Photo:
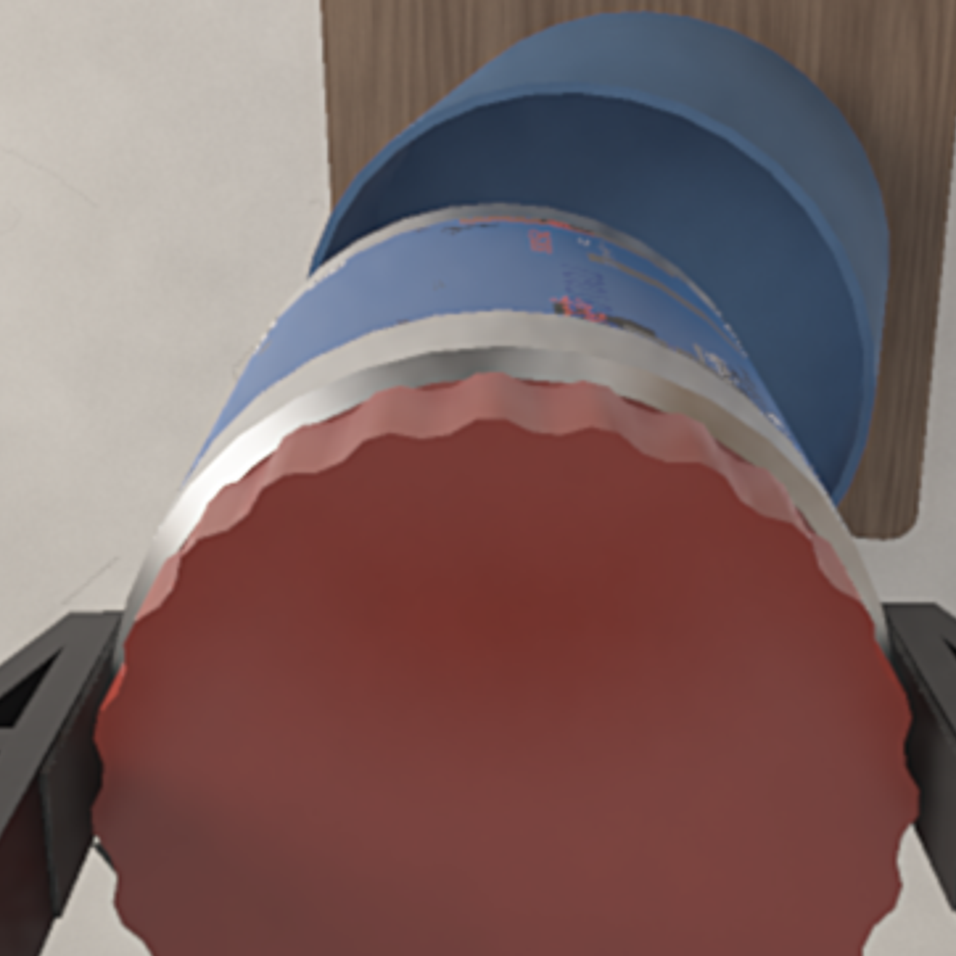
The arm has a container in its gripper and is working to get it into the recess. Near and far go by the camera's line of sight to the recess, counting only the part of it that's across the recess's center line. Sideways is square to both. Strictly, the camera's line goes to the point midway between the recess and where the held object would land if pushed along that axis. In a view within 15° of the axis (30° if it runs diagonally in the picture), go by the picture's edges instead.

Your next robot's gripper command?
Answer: Swing the container's back end 10 deg left and 13 deg away from the camera, pivoting on its leading end. Move the container 7.5 mm toward the camera. Then push it straight in.
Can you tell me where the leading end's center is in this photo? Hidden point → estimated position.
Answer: (498, 464)
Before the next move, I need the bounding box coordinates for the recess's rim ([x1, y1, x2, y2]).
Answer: [311, 94, 863, 617]
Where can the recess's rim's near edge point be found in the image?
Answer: (712, 131)
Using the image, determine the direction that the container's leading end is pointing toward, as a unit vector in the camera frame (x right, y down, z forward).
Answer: [0.02, -0.28, 0.96]
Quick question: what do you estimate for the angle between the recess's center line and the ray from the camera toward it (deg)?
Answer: 25 deg
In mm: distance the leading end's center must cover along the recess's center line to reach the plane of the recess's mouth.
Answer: 18.9 mm
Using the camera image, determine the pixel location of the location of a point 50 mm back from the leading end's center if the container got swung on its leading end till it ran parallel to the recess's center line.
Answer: (370, 682)
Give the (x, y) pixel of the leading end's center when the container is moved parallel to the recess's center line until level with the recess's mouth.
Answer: (532, 405)
